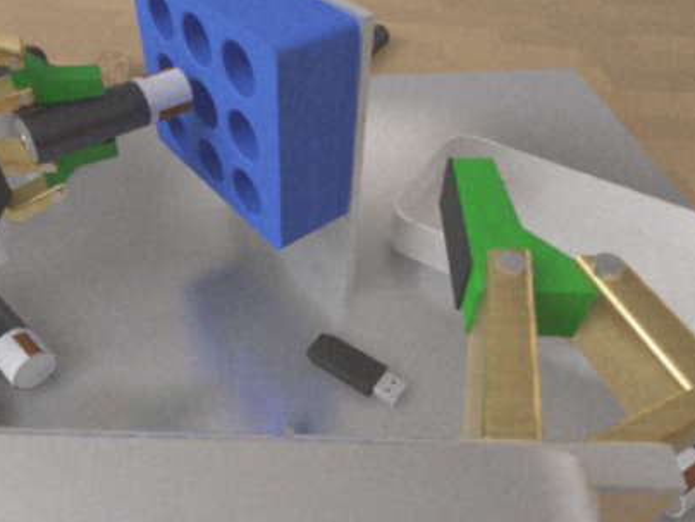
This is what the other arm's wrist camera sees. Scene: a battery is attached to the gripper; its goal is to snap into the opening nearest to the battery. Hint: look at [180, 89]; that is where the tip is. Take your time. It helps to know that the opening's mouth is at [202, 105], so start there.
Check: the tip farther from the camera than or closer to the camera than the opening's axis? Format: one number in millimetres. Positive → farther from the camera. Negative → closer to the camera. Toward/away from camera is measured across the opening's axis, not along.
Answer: 1.4

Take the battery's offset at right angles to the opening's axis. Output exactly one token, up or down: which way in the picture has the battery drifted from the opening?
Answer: up

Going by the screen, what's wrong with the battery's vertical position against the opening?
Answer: It's high
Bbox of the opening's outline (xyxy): [189, 80, 216, 129]
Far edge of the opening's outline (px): [193, 108]
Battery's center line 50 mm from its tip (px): [75, 124]
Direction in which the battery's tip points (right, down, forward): [0.75, -0.39, 0.53]
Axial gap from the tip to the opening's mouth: 6.5 mm
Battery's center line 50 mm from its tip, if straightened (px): [74, 126]
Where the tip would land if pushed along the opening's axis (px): [193, 84]
